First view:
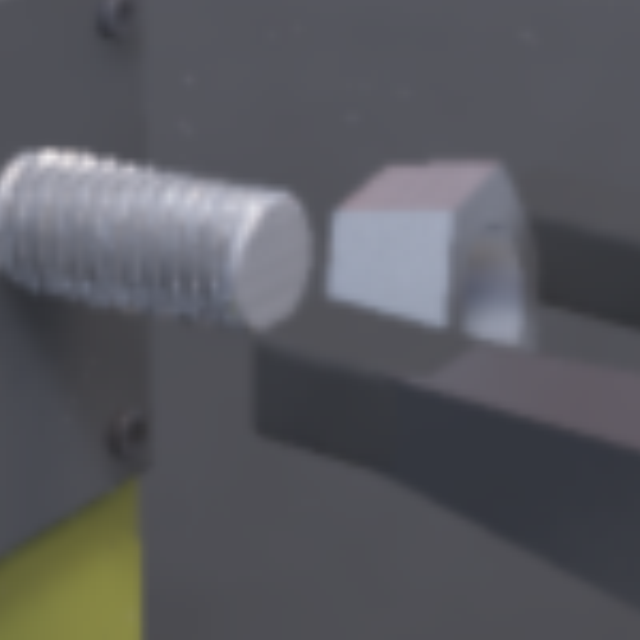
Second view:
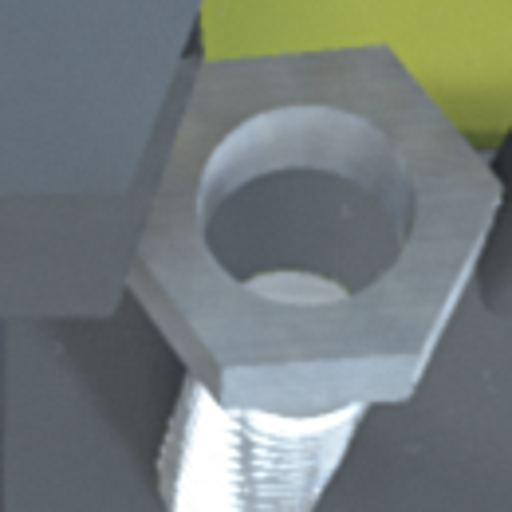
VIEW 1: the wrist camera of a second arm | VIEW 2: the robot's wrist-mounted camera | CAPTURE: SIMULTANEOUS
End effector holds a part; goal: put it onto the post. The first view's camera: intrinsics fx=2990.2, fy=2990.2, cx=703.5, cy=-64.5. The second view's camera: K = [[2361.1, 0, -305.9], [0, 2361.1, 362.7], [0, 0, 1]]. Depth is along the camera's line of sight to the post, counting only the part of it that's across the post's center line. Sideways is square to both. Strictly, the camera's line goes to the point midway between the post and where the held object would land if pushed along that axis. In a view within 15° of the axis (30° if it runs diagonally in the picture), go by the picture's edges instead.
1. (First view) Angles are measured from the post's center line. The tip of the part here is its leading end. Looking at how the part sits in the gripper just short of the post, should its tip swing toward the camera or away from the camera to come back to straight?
Its tip should swing 5° away from the camera.

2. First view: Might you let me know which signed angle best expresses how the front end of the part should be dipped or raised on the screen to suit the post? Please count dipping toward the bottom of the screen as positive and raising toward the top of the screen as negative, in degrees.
-10°

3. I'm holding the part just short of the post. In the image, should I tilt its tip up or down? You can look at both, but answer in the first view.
Up

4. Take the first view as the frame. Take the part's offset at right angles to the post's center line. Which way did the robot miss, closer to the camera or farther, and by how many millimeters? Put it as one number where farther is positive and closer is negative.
+1.8 mm

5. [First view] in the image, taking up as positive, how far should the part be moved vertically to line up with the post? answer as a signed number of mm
+1.2 mm

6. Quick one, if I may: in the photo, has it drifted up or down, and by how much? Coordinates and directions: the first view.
Down, 1.2 mm
